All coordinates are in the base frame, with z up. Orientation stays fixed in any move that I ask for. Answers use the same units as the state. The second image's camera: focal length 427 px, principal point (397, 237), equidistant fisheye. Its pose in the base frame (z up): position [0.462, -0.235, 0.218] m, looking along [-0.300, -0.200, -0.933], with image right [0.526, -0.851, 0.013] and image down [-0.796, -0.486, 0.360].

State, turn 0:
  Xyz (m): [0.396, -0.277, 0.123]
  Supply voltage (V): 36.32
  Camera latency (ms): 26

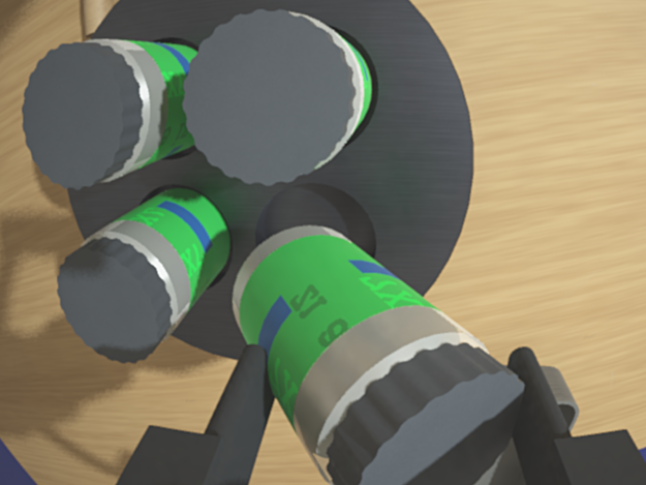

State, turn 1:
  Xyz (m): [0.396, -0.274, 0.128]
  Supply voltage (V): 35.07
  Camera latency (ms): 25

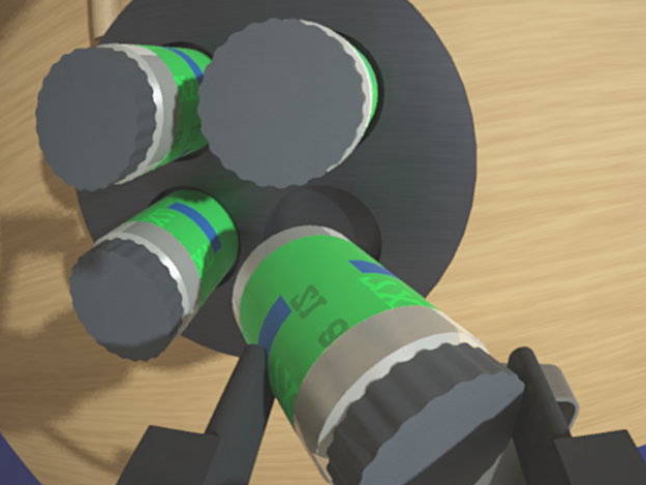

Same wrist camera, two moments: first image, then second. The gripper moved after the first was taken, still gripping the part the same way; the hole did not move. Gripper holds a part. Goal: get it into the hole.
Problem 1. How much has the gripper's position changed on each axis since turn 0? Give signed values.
[0.000, 0.003, 0.005]
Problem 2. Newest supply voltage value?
35.07 V
